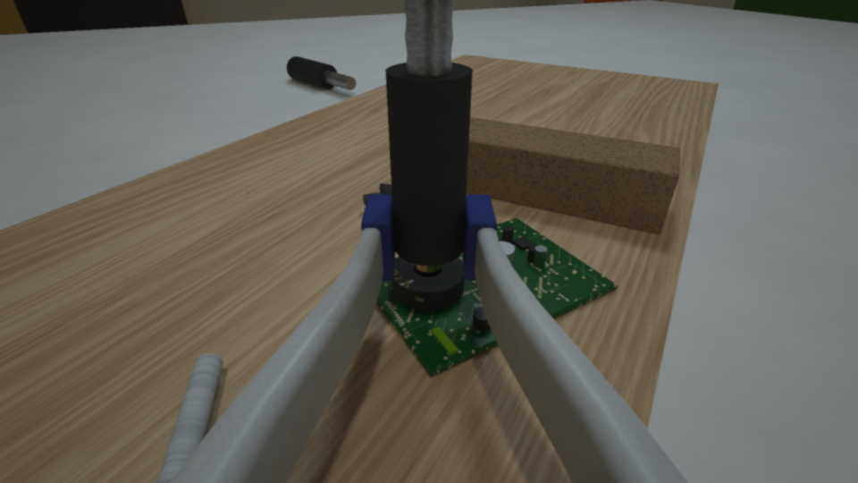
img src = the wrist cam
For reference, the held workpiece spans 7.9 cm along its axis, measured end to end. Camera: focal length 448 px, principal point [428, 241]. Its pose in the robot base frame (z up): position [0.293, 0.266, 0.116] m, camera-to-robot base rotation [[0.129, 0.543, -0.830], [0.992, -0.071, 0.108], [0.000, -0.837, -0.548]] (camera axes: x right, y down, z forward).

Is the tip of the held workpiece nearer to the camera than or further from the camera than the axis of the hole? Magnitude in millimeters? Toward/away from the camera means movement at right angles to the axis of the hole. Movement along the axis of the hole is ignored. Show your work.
Leading end at [428, 264], hole at [428, 268]
Gap along the axis ≈ 10.2 mm
Pushed straight in, it lands at [428, 293]
Its miss has a component of 24.5 px nearer to the camera
Scale that way ≈ 2.09 px/mm
Offset = 24.5 / 2.09 = 11.7 mm
Answer: 11.7 mm nearer

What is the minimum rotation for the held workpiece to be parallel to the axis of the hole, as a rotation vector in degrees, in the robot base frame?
[0, 0, 0]

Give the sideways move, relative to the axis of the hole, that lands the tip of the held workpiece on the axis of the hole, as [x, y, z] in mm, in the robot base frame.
[-11.7, 1.2, 0.0]

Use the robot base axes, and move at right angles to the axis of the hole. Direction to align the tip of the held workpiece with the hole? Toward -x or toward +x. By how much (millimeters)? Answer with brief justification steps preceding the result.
Move to the right ≈ -0.3 mm, along [0.13, 0.99, 0.00]
Move further from the camera ≈ 11.7 mm, along [-0.99, 0.13, 0.00]
x: -0.3 × 0.13 + 11.7 × -0.99 = -11.6 mm
Answer: 11.6 mm -x

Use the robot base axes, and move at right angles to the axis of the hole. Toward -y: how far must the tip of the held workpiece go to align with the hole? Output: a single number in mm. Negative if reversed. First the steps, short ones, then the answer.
Move to the right ≈ -0.3 mm, along [0.13, 0.99, 0.00]
Move further from the camera ≈ 11.7 mm, along [-0.99, 0.13, 0.00]
y: -0.3 × 0.99 + 11.7 × 0.13 = 1.2 mm
Answer: -1.2
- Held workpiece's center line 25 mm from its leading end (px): [429, 180]
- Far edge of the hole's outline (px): [428, 260]
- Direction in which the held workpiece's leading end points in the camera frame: [0.00, 0.84, 0.55]
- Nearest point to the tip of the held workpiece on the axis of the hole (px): [427, 240]
